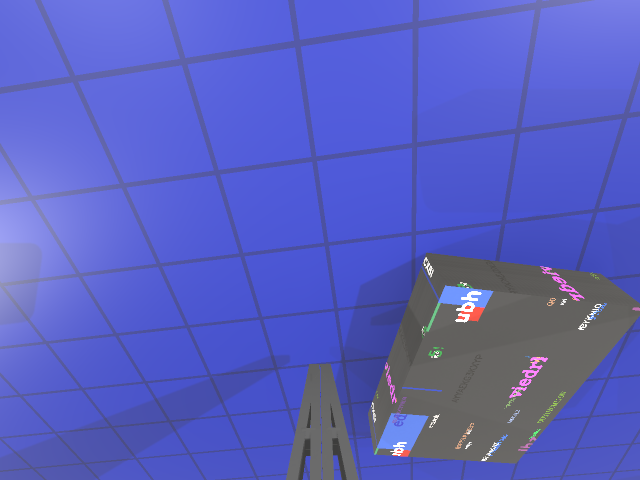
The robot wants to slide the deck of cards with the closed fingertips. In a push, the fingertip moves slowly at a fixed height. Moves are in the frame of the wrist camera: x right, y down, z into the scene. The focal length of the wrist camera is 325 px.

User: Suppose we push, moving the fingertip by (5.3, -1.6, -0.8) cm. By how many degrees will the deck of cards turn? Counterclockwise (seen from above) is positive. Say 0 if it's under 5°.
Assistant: -24

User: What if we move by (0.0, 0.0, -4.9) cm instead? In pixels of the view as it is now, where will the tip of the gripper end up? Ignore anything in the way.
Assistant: (319, 453)

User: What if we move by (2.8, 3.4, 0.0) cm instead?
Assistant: (395, 457)
